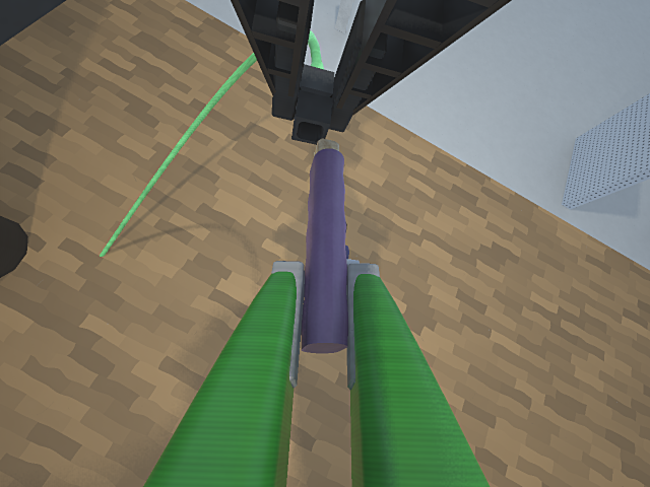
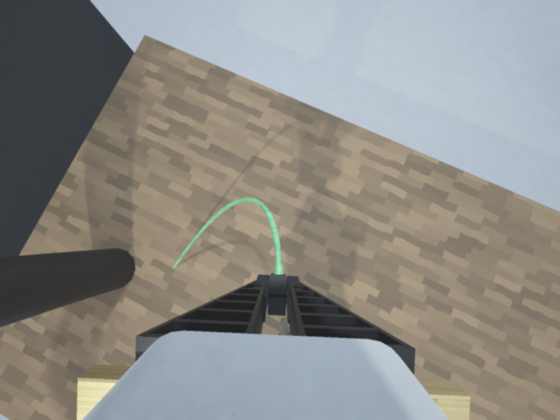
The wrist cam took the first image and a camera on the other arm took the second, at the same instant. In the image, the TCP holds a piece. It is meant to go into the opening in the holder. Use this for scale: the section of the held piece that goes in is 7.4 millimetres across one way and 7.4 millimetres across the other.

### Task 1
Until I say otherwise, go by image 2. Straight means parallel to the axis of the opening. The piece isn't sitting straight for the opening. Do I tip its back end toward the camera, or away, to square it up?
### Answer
Away

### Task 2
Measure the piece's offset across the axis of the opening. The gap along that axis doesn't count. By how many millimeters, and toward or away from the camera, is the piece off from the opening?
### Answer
1.4 mm away from the camera.

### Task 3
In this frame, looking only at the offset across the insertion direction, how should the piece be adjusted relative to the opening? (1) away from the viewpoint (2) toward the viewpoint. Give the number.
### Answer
2

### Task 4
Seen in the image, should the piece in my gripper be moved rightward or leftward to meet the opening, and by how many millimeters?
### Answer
Leftward, 6.2 mm

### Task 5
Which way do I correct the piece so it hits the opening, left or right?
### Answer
left
